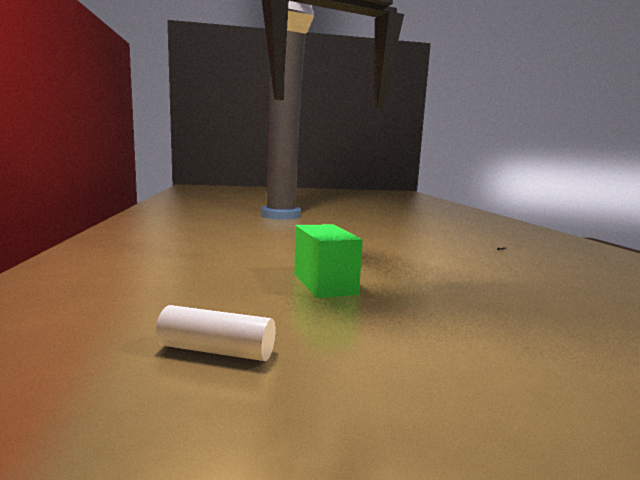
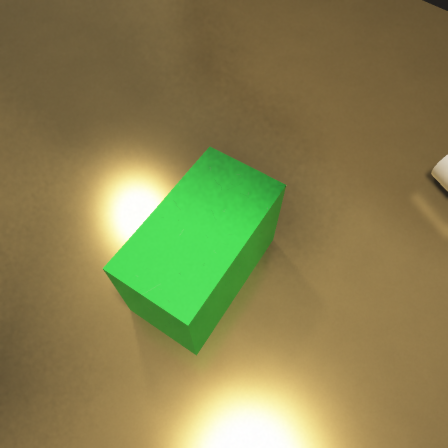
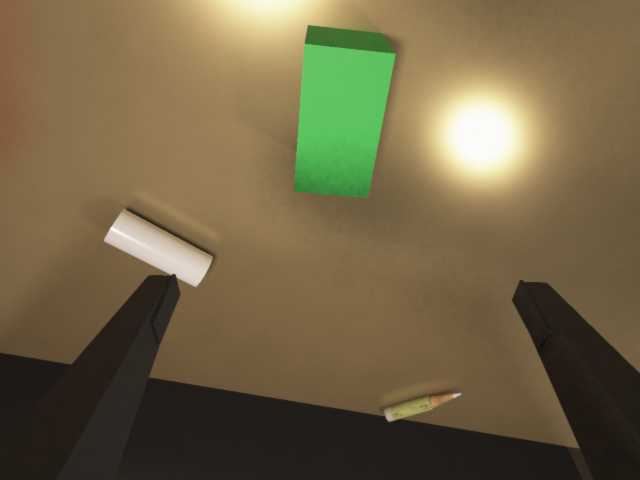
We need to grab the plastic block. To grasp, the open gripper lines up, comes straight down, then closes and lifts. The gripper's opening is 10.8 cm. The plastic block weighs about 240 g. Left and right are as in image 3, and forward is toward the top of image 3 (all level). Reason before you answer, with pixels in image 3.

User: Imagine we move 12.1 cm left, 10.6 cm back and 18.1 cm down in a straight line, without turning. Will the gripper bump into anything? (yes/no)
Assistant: Path of the gripper's tip: [347, 286] to [185, 233]
Height above the table: 20.0 cm to 2.0 cm
After 22.8 cm, a finger hits the rod at [114, 237].
Answer: yes
